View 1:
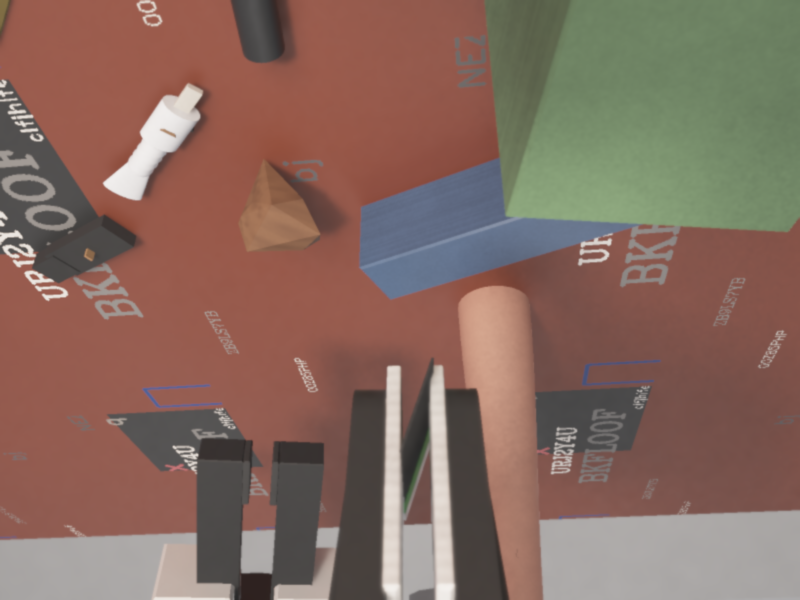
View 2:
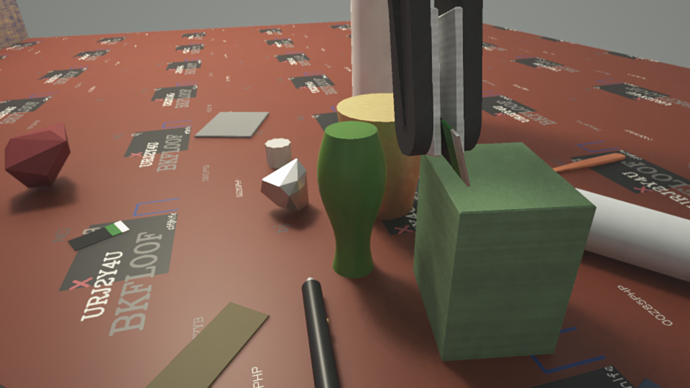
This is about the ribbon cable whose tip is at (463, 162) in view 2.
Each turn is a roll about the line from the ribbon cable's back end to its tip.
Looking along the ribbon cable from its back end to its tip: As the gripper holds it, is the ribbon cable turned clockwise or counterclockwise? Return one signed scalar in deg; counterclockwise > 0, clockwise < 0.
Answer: -18
